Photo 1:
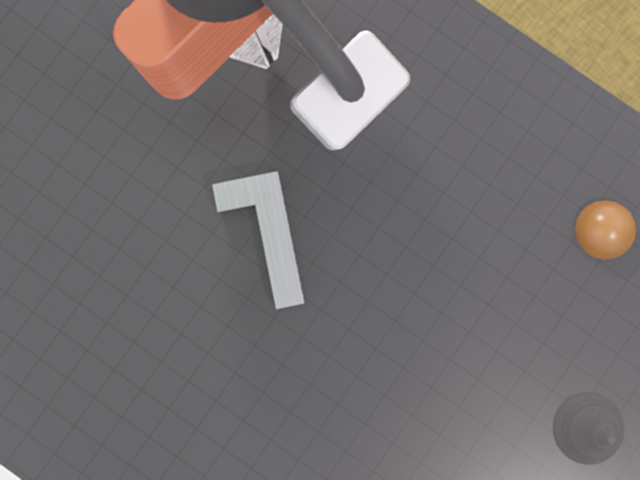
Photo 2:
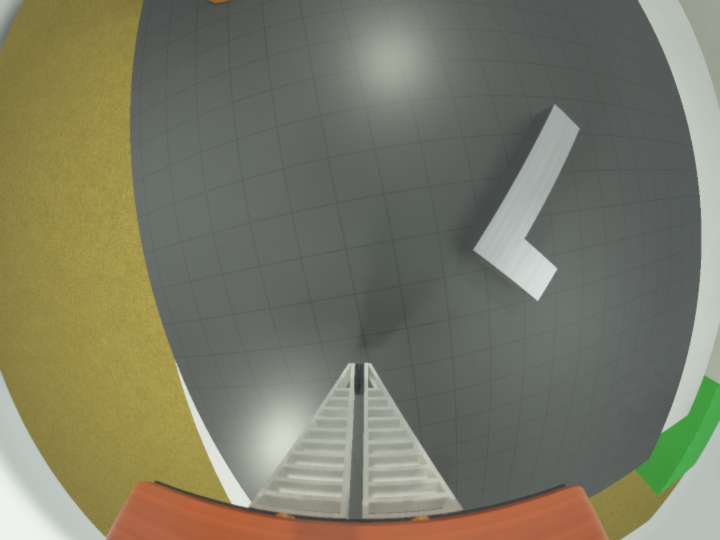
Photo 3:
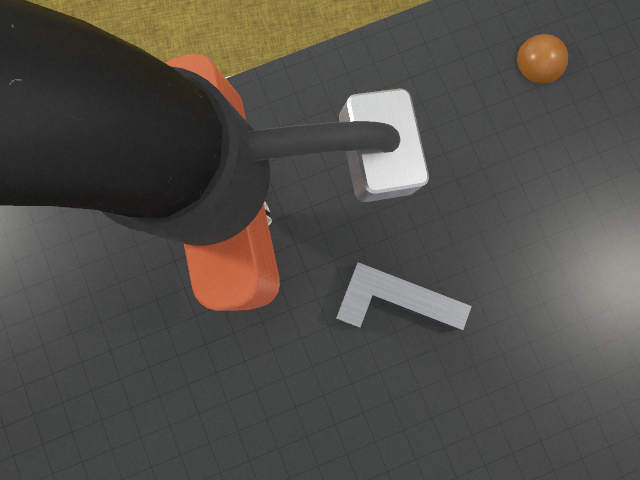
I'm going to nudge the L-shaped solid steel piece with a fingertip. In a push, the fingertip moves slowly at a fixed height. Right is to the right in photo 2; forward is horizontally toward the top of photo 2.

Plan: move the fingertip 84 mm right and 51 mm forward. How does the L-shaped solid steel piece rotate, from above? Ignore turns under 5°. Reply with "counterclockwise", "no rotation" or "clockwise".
counterclockwise

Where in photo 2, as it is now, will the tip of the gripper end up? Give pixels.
(530, 267)

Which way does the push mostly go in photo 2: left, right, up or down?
right

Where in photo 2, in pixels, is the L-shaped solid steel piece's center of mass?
(524, 202)

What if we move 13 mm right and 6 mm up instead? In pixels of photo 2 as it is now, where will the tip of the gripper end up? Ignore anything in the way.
(386, 375)
